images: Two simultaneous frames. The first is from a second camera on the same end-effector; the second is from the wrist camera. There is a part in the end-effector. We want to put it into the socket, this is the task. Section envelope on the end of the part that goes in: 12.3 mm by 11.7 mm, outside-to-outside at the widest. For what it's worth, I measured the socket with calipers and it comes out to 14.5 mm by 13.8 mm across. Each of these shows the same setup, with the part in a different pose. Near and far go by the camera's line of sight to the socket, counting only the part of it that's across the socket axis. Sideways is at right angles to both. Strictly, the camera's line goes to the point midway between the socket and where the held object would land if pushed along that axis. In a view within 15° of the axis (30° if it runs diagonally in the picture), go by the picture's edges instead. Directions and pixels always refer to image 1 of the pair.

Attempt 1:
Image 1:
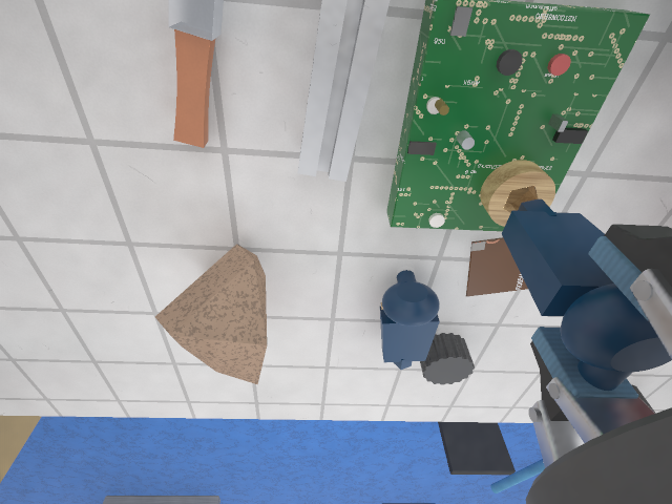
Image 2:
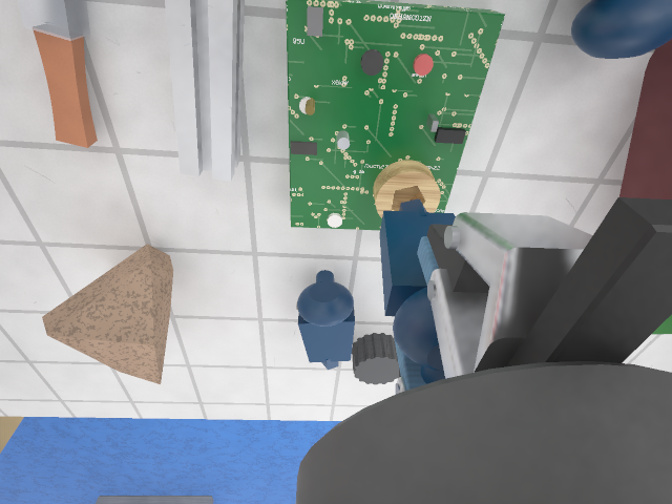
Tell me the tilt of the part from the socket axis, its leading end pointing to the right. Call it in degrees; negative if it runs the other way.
0
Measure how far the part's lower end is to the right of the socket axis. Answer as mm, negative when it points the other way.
0.0
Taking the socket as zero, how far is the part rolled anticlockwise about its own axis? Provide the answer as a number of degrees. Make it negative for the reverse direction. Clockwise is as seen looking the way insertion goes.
0
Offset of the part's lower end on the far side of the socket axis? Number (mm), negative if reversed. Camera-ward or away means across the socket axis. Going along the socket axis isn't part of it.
0.0

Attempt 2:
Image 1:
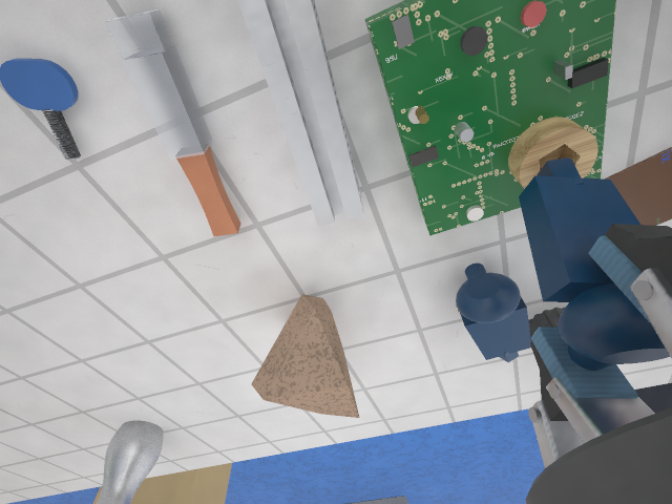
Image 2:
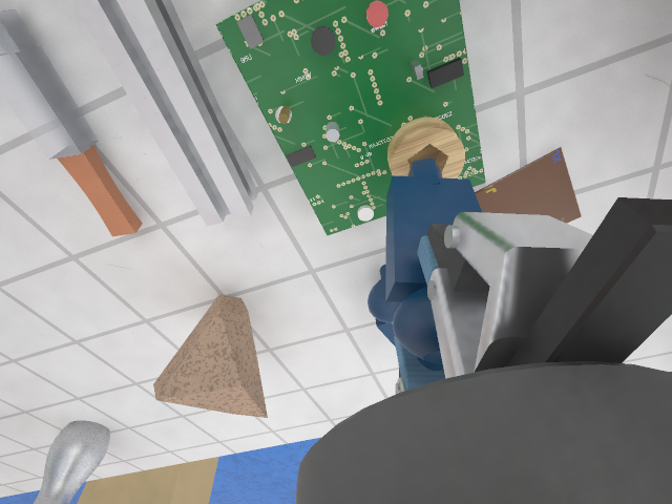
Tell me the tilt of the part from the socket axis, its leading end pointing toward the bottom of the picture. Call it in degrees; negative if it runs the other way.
-16
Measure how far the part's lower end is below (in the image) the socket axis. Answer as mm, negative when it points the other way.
1.7
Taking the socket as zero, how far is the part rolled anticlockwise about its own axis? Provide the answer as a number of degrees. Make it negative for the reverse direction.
-26
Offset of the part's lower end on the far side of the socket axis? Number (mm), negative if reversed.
-1.2

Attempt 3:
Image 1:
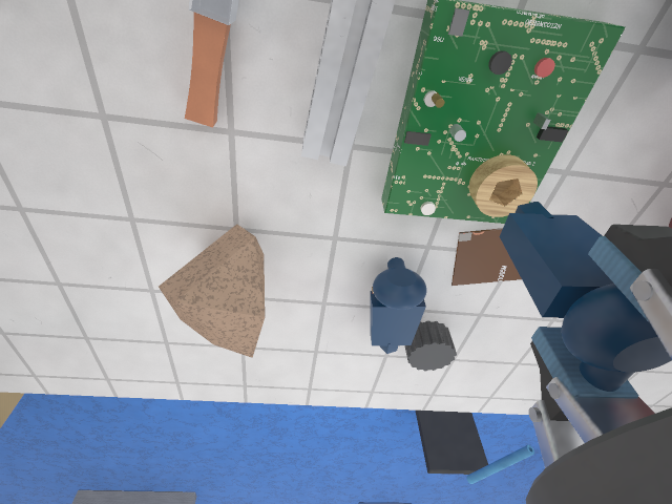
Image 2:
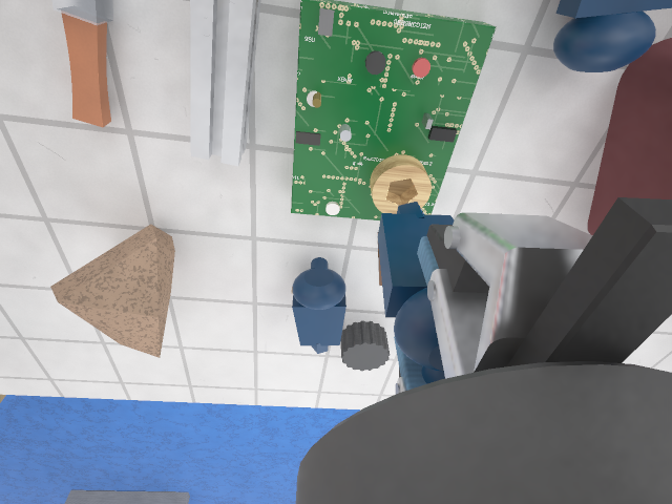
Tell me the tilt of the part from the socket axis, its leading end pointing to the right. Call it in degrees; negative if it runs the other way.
-2
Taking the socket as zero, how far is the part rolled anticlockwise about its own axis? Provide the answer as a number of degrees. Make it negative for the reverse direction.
3
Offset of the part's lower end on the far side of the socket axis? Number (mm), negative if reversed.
-2.4

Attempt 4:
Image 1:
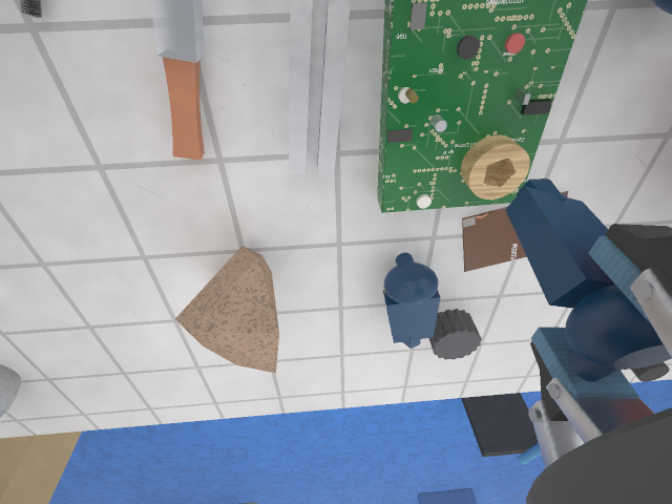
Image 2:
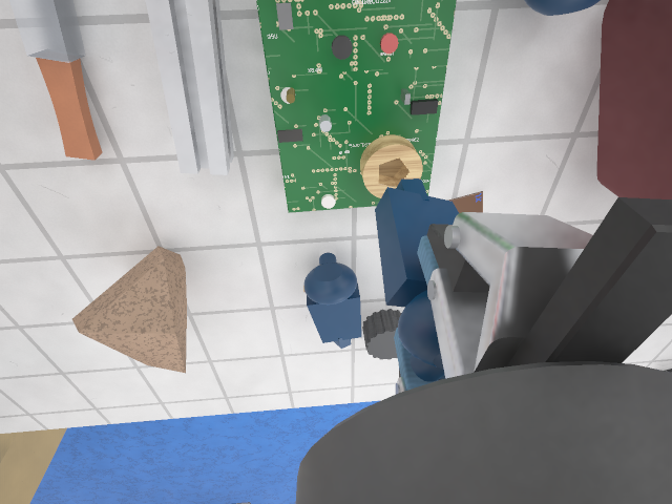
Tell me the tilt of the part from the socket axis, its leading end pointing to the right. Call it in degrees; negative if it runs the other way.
7
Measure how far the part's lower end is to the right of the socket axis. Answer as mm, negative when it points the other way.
4.9
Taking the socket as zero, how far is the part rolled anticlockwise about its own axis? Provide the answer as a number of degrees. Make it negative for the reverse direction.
-20
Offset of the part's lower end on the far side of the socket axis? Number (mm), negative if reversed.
-3.8
